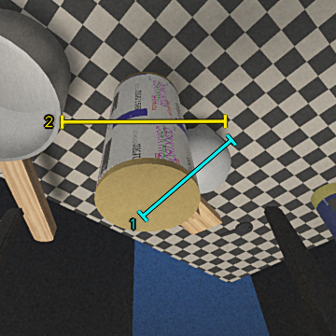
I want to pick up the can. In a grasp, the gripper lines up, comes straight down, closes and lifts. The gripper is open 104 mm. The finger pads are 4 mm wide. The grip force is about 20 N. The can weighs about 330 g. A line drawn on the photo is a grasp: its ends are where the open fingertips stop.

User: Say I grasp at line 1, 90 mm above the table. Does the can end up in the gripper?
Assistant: No.
